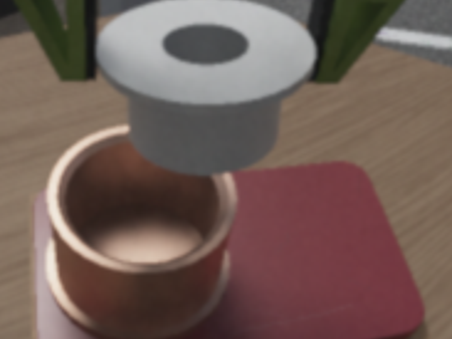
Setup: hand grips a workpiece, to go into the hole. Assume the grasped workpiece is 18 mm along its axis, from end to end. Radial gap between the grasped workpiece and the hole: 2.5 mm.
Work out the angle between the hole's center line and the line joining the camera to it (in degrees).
39°

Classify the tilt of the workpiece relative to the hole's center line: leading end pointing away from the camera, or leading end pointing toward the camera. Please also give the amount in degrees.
toward, 10°

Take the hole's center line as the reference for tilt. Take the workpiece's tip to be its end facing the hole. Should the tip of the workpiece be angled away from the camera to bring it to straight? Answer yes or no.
yes

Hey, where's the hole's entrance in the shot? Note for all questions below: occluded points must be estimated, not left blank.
(142, 192)

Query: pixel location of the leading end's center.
(203, 127)

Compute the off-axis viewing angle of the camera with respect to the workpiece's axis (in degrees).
54°

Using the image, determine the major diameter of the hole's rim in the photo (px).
156 px

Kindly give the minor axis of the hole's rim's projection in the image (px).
121 px

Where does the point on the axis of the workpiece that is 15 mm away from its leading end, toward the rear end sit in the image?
(205, 56)

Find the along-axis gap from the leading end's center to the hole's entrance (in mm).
21.9 mm

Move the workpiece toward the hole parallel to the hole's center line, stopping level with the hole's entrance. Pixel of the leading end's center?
(192, 200)

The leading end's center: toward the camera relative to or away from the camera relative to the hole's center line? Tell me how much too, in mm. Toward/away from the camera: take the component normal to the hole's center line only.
toward, 0.6 mm

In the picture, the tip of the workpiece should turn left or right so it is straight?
left

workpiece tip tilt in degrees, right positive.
5
